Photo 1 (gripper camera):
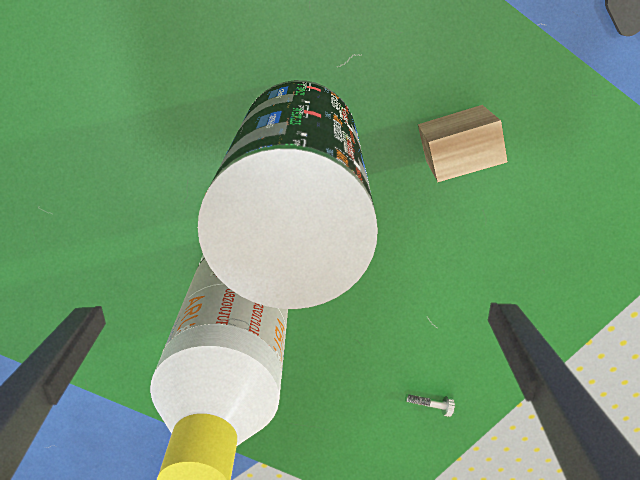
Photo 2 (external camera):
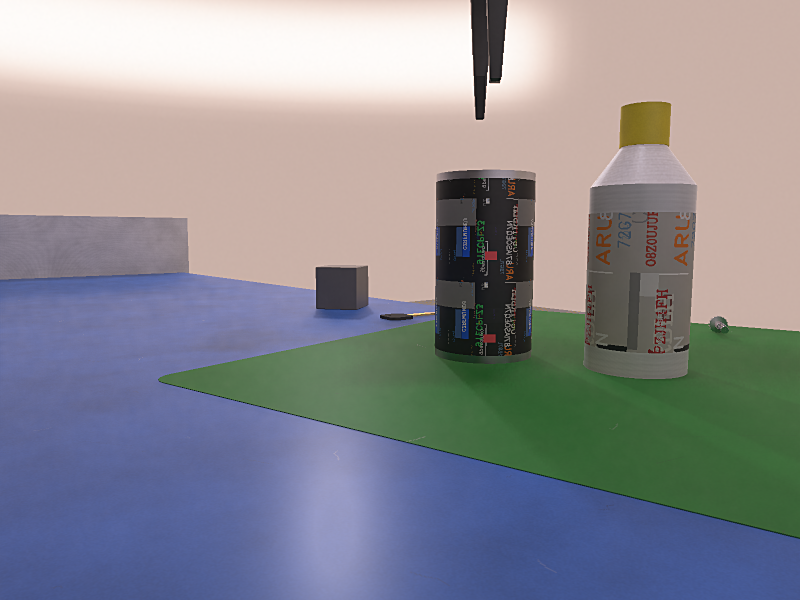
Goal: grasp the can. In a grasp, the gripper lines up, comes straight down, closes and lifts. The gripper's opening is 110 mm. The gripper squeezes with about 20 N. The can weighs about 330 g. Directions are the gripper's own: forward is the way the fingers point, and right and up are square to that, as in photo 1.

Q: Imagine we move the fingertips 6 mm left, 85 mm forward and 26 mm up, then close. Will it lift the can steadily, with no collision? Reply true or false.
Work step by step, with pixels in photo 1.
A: Open fingertips: [153, 138] and [422, 135]
Their height above the table: 85 mm
Way in: clear.
The fingers overlap it by 37 mm from their tips.
They meet a corner or a slope.
That's too steep for friction to hold.
Answer: false

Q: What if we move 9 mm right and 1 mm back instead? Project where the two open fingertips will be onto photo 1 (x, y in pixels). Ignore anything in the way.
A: [134, 316] and [522, 313]

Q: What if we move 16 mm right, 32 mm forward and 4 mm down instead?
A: [189, 266] and [507, 263]

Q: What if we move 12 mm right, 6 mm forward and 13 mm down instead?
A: [158, 336] and [515, 333]

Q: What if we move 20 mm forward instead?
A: [128, 276] and [470, 273]
